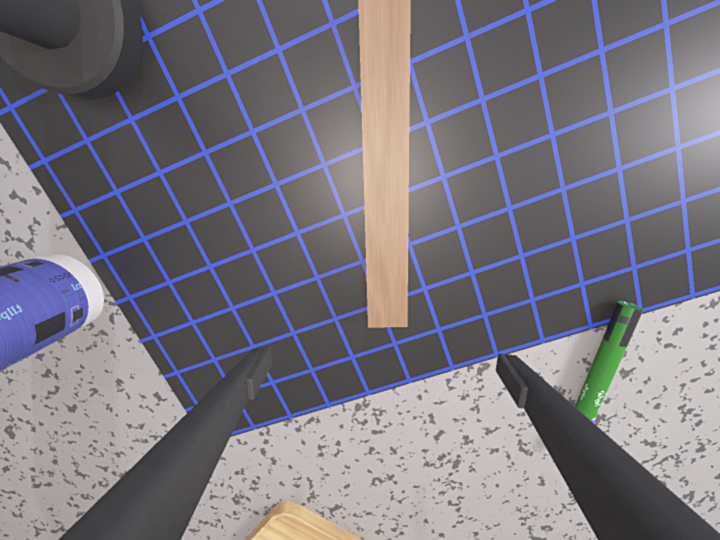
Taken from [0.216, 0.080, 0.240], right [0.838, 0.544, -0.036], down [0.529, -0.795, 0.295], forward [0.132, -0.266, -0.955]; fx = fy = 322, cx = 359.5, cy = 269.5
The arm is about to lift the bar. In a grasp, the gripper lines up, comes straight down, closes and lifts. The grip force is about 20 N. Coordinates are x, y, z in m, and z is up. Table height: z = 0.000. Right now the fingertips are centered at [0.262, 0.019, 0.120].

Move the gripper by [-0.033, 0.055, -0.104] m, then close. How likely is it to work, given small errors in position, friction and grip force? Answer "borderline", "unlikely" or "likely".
likely

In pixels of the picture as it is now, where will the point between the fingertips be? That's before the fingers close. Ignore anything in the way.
[382, 189]

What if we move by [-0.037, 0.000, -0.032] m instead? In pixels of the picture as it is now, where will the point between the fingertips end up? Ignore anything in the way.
[320, 287]

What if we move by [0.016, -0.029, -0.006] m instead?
[375, 412]

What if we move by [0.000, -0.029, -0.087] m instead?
[355, 319]

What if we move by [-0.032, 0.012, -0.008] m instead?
[335, 291]
